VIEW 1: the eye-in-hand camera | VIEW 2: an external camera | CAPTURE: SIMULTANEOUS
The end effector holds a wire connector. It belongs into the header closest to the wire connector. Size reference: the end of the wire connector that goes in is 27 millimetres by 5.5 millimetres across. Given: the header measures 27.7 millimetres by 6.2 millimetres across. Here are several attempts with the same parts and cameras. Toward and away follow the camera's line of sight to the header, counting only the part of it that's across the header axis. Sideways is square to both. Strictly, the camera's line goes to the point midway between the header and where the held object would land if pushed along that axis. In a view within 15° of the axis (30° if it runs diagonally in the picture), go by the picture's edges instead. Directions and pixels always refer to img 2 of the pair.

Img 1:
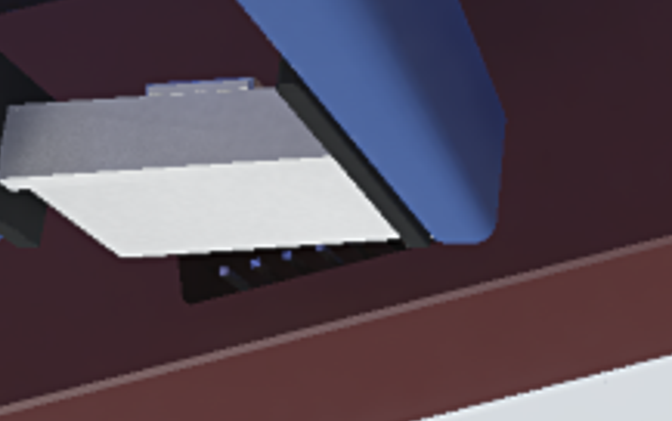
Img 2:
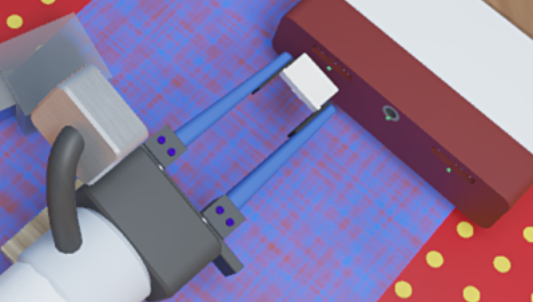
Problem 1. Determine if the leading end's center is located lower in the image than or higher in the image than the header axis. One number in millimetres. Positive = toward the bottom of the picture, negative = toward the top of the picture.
-0.5

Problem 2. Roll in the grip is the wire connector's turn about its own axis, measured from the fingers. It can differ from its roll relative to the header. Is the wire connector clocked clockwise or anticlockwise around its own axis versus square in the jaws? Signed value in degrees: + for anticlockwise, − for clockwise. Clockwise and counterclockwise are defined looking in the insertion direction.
4

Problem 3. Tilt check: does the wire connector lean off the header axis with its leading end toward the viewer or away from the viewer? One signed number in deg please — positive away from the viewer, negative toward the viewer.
-1

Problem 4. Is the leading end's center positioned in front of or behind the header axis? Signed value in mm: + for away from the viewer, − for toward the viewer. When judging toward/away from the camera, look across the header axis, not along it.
-2.4

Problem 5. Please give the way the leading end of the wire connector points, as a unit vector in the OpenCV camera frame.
[0.74, -0.59, 0.32]

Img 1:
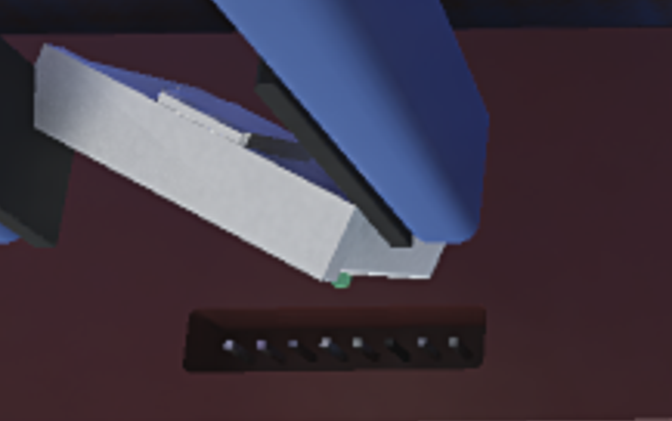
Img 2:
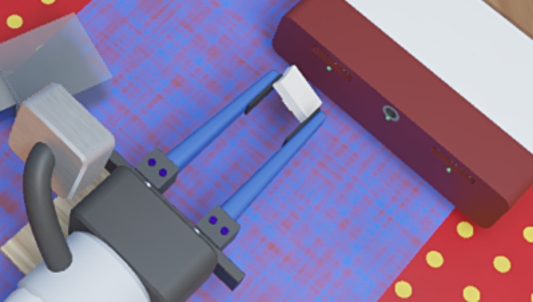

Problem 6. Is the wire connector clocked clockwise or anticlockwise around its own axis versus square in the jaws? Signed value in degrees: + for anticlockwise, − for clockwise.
-26

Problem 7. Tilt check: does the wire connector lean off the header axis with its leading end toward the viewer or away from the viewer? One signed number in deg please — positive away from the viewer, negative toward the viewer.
18

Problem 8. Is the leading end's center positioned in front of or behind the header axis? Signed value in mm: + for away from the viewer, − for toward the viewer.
9.3

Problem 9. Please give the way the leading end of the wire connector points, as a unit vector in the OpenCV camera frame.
[0.54, -0.58, 0.61]

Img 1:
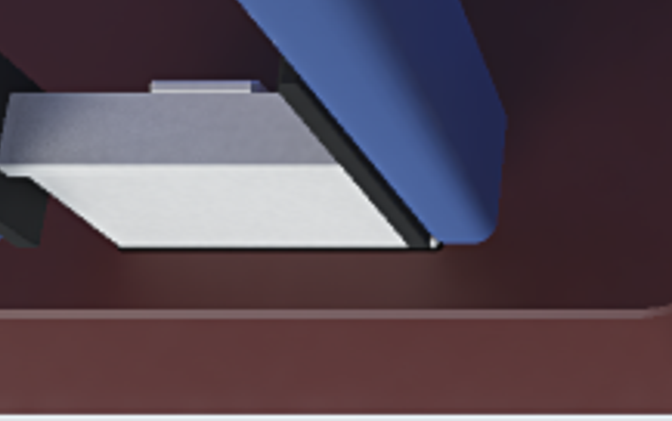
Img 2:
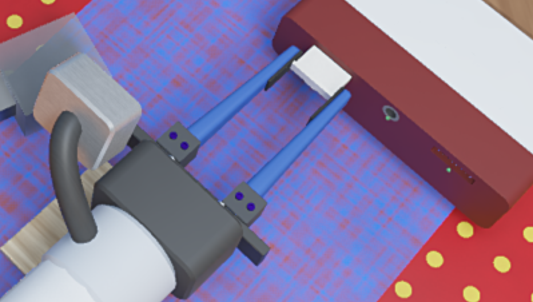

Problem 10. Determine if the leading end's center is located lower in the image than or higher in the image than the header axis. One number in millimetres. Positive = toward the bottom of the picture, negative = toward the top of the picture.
0.0

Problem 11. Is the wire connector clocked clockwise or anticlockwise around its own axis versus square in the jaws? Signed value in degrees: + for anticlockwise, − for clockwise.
0

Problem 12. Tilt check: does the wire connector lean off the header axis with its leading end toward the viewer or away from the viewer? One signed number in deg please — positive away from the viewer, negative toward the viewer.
0

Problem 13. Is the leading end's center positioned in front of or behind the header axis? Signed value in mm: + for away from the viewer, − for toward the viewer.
0.0

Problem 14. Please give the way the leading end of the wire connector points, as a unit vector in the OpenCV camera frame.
[0.72, -0.61, 0.33]

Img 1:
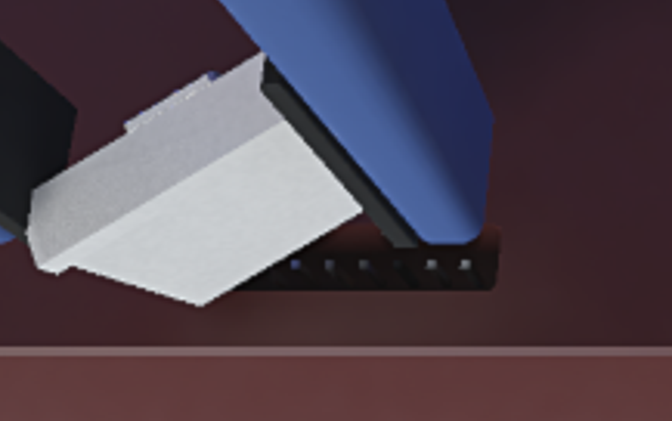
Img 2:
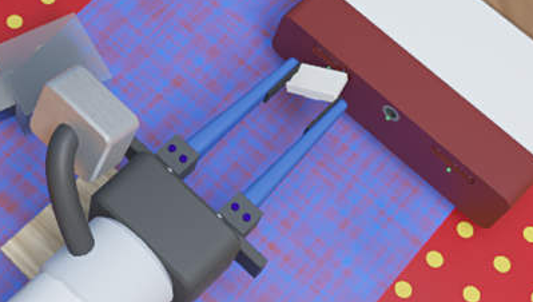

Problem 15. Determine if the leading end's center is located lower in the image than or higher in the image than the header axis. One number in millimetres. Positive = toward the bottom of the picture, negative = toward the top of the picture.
0.5

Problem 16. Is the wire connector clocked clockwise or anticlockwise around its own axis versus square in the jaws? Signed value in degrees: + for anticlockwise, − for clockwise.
27

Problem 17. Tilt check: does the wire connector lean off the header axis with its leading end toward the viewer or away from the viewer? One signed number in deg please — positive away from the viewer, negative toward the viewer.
9

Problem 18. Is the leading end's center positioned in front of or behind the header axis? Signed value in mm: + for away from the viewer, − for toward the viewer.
2.7

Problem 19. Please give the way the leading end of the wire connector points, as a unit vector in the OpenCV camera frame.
[0.52, -0.70, 0.49]

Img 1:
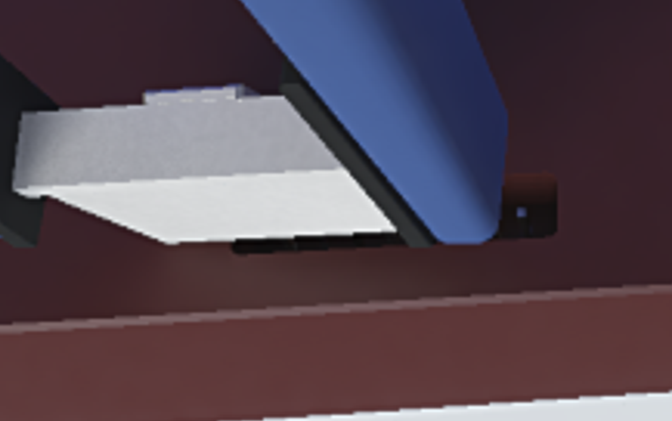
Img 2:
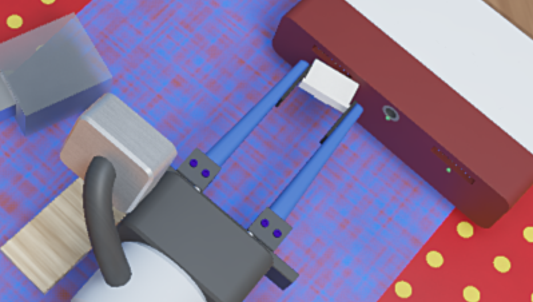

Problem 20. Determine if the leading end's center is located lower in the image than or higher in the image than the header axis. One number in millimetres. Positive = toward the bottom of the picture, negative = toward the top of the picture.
5.9

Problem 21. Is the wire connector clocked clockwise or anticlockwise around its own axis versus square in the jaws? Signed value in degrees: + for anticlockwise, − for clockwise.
0

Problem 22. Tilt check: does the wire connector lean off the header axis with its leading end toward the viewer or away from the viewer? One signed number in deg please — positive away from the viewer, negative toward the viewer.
8

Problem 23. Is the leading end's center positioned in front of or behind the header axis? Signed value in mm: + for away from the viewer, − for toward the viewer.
-1.6

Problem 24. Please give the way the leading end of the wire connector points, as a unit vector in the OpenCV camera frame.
[0.50, -0.72, 0.48]
